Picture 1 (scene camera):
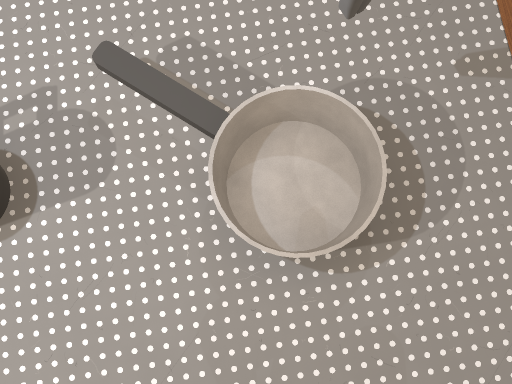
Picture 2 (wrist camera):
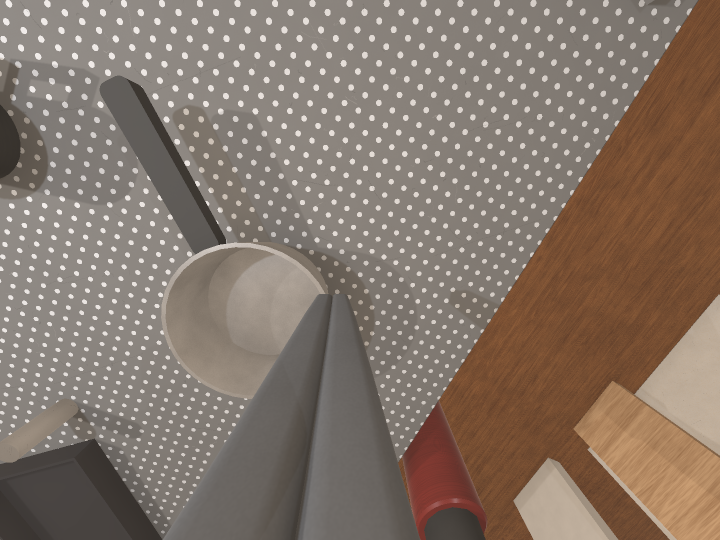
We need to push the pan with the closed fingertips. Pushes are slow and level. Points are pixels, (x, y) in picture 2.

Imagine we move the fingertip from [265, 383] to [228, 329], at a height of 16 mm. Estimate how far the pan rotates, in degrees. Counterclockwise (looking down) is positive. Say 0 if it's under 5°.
-19
